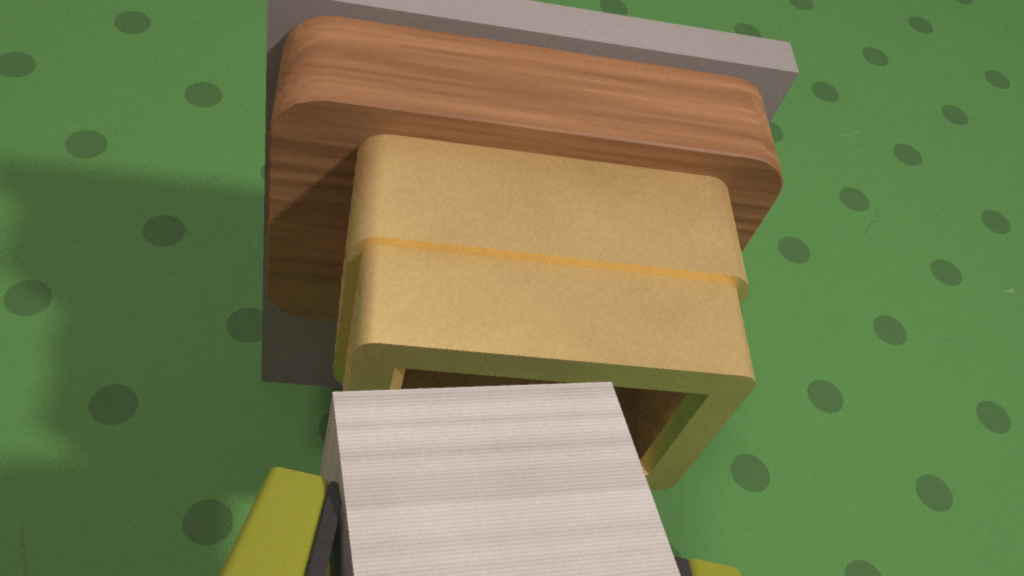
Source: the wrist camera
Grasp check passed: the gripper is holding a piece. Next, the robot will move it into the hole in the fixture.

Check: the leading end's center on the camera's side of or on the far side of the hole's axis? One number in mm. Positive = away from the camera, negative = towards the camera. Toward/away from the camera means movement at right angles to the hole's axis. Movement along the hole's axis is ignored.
-19.3
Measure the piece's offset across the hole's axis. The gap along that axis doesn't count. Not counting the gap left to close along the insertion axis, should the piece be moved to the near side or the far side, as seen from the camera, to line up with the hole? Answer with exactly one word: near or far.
far
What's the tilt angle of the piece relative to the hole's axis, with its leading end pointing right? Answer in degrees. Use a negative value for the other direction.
-11
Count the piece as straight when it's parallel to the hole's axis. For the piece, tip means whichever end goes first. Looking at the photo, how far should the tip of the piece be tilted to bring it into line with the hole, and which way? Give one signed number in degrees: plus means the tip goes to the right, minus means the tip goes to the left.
11°
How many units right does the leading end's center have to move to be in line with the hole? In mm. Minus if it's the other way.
+10.7
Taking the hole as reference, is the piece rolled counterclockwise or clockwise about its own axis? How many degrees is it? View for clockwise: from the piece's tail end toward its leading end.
2 deg clockwise
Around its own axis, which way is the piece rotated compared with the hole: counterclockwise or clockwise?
clockwise
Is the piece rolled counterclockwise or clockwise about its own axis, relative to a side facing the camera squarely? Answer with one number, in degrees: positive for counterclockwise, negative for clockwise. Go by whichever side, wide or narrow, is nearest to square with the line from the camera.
-18
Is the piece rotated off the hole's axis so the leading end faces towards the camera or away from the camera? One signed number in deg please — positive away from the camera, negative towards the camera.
+6
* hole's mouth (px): (534, 426)
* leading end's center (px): (464, 426)
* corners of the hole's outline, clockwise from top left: (406, 375), (692, 399), (642, 469), (387, 452)
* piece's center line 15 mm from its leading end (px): (485, 518)
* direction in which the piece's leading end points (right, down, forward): [-0.21, -0.73, 0.65]
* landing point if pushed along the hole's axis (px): (464, 367)
